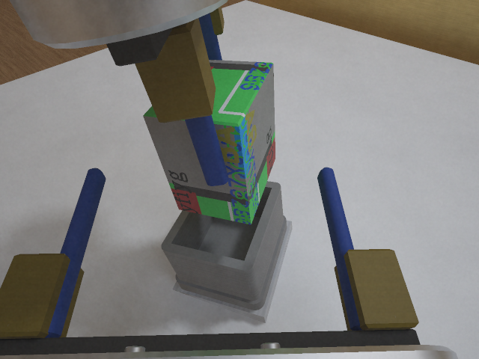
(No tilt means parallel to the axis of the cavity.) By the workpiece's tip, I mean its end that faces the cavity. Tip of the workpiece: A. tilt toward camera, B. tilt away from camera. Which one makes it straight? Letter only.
A
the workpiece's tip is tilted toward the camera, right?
no
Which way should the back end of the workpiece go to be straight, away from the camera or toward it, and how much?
Away from the camera, 2 degrees.
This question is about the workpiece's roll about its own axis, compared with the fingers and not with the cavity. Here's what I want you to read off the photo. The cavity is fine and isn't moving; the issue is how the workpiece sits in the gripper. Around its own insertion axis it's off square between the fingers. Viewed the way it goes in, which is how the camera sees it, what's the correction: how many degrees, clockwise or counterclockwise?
19 degrees counterclockwise
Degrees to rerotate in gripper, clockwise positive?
-19°
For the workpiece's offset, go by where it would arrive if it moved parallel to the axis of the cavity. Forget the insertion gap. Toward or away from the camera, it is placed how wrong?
Too much toward the camera
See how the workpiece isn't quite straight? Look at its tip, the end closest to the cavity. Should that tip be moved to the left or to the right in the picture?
Right
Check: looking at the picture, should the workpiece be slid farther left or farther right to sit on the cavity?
Farther left
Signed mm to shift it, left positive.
8.1 mm
